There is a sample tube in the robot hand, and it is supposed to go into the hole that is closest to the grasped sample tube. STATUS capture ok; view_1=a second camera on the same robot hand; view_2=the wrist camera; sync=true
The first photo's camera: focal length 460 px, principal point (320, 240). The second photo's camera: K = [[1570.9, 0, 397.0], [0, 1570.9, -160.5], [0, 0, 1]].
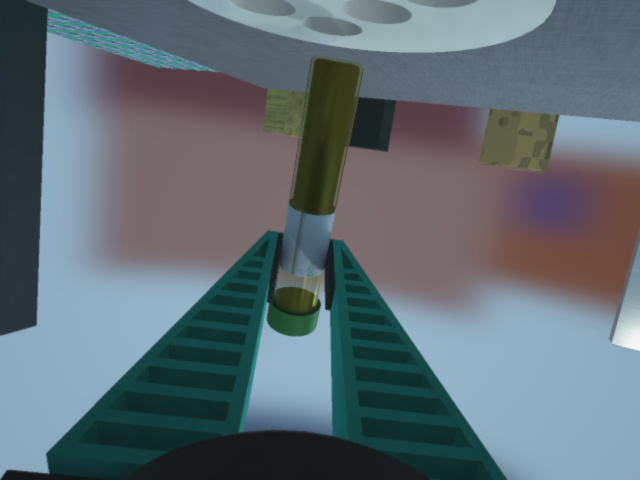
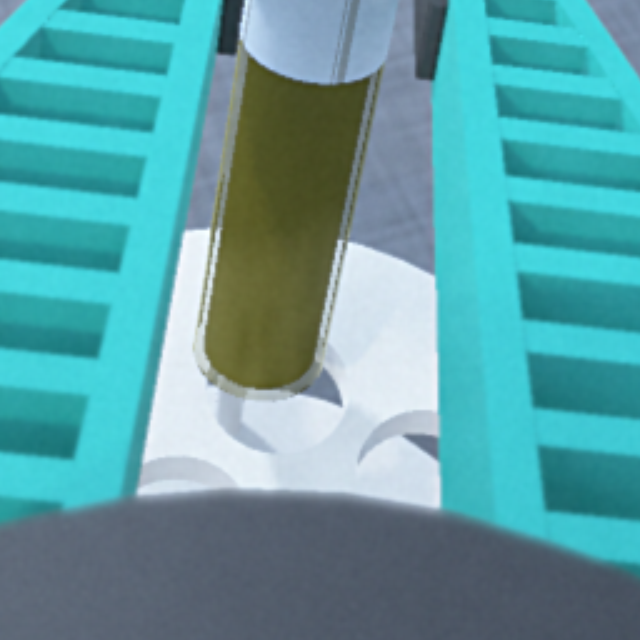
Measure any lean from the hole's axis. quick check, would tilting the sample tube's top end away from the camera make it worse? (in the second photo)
yes

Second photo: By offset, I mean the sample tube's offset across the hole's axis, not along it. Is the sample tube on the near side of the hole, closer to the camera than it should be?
Yes

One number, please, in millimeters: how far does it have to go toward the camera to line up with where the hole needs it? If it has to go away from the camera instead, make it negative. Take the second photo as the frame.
-2.1 mm

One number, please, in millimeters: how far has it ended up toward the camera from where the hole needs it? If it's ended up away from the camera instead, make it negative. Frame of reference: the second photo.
+2.1 mm

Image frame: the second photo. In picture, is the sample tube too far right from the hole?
No

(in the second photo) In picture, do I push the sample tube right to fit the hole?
Yes

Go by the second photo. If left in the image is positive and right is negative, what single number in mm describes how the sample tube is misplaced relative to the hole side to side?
+3.6 mm
